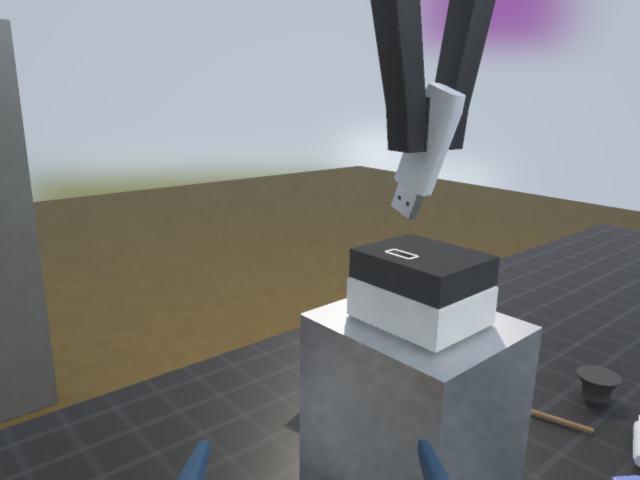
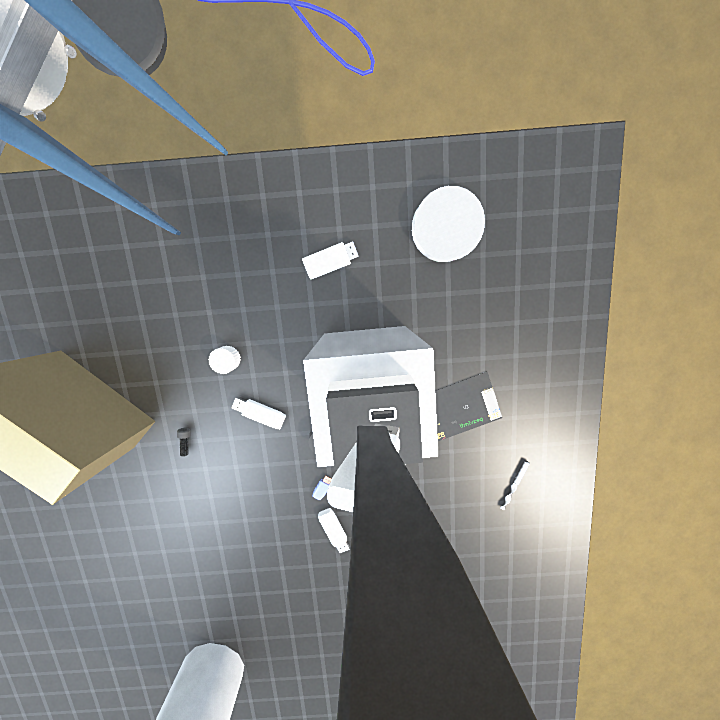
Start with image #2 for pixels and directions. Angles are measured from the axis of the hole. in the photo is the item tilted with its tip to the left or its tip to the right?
right
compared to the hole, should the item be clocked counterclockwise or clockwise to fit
counterclockwise
